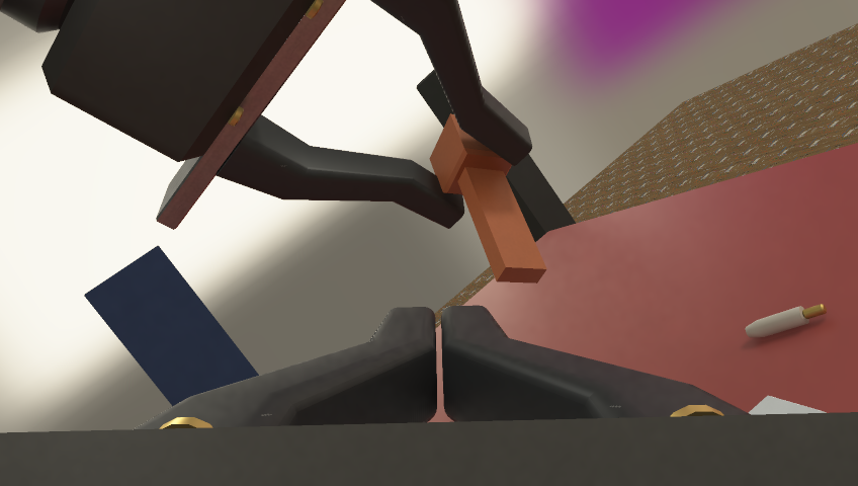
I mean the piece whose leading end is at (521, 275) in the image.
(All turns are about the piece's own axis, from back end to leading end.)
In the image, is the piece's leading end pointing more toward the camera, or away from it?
toward
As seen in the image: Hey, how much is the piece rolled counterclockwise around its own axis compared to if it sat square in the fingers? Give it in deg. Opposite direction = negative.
+19
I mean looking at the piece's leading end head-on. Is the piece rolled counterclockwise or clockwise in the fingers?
counterclockwise
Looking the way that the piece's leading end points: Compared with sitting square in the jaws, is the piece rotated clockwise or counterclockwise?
clockwise
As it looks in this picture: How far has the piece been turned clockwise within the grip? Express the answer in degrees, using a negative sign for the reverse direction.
-19
